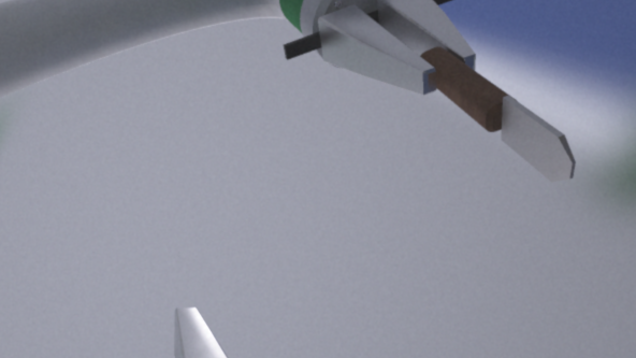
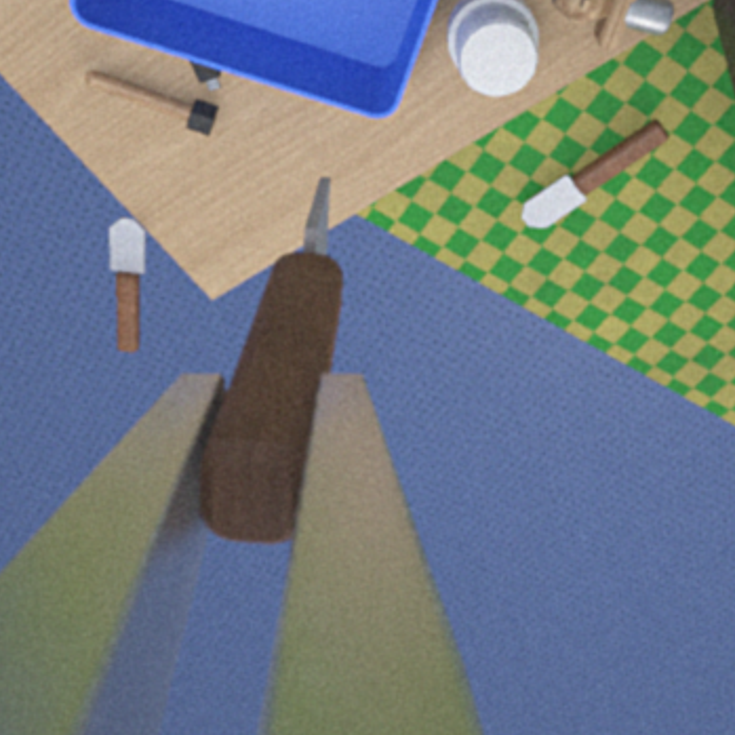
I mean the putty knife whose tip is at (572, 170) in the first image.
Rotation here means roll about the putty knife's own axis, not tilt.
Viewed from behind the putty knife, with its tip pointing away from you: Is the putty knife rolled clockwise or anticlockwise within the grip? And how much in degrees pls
clockwise, 5°
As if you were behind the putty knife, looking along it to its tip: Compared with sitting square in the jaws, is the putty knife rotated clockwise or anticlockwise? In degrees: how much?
clockwise, 5°
